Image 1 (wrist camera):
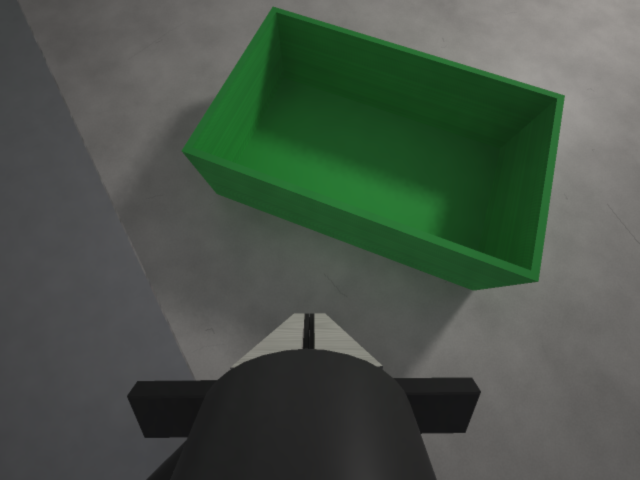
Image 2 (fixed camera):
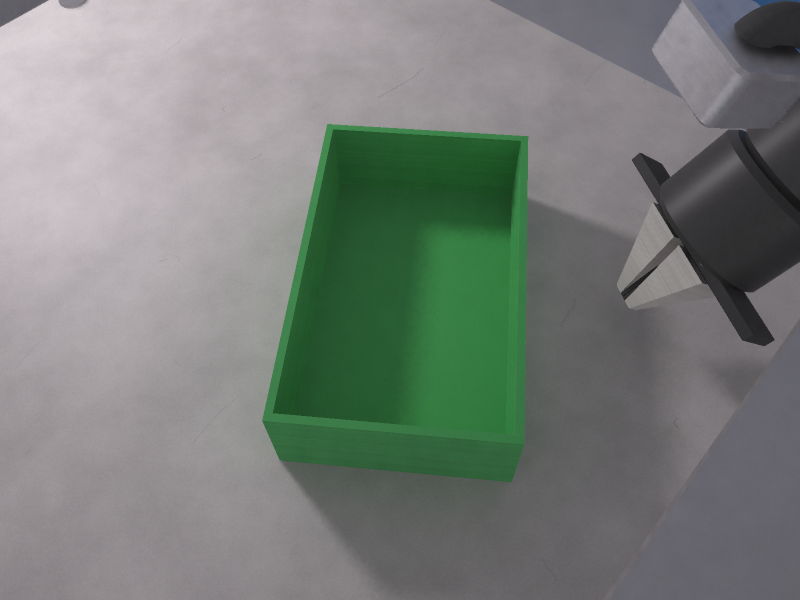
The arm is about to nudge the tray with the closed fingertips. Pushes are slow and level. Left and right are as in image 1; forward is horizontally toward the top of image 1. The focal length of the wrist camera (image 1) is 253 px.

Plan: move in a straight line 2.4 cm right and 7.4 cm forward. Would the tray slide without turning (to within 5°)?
Yes.

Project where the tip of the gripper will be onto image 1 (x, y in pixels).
[351, 184]

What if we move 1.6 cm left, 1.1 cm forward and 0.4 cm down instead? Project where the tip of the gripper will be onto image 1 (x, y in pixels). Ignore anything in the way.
[279, 295]

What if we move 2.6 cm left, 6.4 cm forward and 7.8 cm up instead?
[212, 74]
